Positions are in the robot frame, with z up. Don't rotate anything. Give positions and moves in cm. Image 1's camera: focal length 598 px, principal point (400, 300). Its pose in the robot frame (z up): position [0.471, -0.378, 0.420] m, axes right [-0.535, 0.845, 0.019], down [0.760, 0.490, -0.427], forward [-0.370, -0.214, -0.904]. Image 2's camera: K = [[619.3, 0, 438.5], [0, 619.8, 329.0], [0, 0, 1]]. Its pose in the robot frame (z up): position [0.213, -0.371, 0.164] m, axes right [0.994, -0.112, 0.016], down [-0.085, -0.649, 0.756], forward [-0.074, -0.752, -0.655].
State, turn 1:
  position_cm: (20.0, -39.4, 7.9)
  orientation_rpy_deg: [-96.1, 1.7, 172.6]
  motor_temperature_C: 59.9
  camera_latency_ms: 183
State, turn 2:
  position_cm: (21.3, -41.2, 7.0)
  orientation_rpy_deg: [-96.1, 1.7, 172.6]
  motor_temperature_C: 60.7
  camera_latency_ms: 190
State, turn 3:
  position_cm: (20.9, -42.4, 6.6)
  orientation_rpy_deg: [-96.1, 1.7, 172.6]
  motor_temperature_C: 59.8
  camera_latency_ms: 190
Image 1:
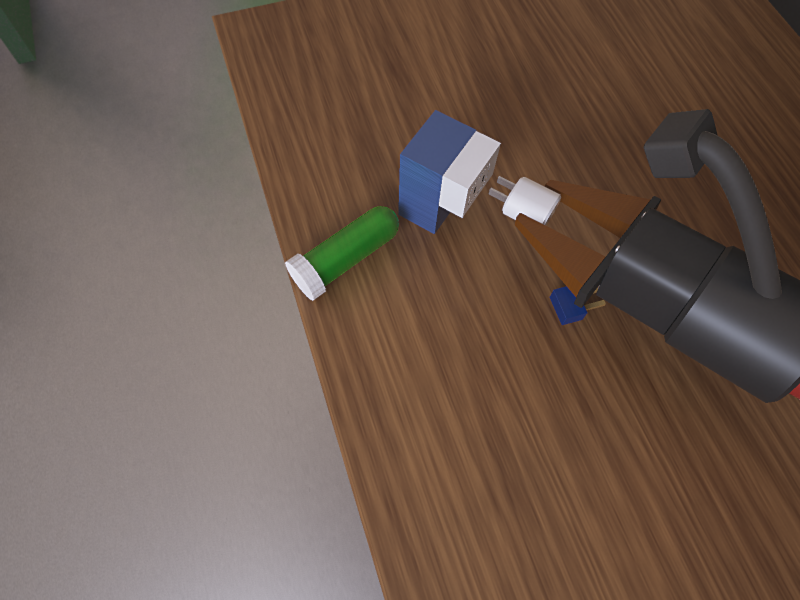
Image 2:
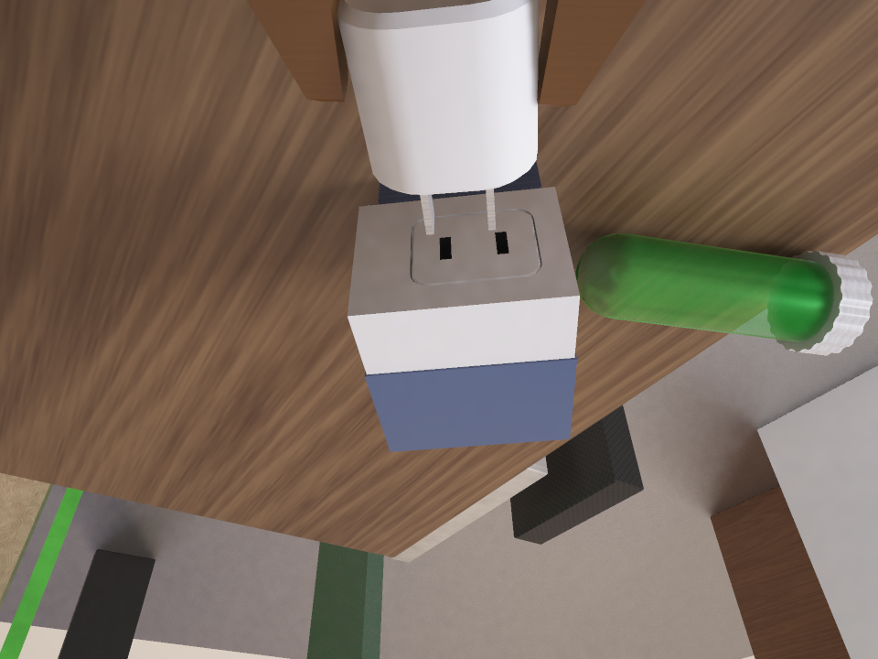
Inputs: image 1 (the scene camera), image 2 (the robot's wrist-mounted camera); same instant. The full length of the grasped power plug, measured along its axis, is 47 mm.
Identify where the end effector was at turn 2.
(21.3, -41.2, 7.0)
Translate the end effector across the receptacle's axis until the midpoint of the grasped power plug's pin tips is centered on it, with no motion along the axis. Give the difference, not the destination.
(0.2, 0.0, -0.5)
